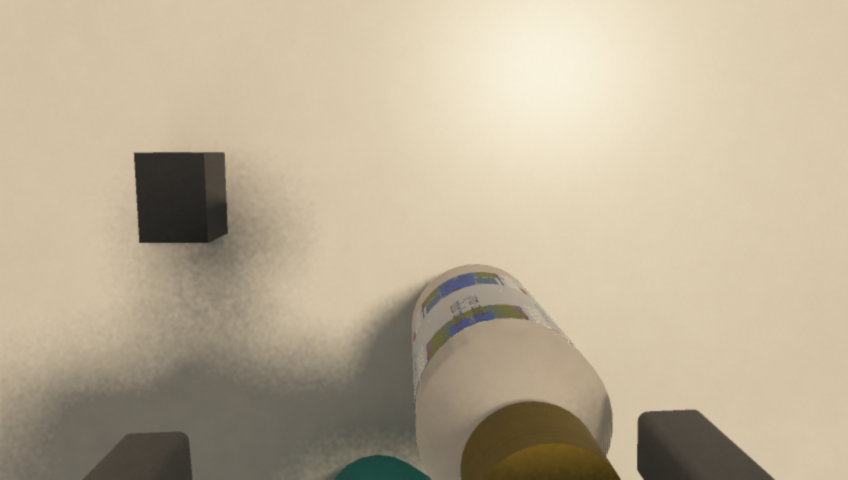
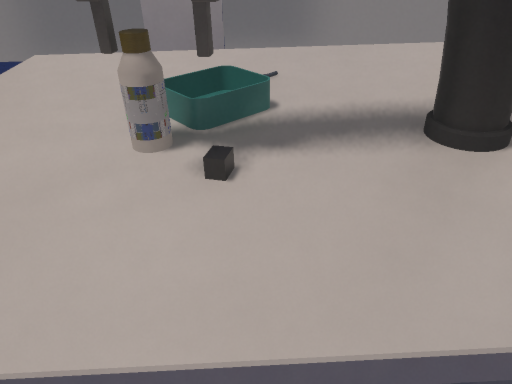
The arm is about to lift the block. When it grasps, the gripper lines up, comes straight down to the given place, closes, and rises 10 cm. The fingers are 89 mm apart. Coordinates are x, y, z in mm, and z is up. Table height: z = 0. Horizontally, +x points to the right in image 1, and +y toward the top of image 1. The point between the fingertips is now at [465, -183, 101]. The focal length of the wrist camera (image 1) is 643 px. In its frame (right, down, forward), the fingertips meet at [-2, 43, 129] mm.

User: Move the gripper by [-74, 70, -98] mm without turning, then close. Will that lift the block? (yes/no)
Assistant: no

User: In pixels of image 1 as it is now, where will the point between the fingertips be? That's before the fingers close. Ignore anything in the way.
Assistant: [188, 120]
